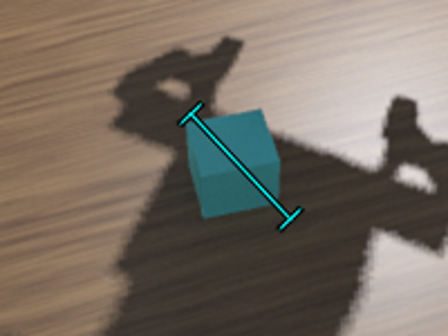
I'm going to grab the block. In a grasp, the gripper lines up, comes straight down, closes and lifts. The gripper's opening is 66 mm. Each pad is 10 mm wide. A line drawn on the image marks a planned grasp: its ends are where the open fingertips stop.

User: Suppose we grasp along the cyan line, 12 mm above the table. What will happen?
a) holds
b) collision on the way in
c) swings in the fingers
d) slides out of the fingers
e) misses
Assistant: a
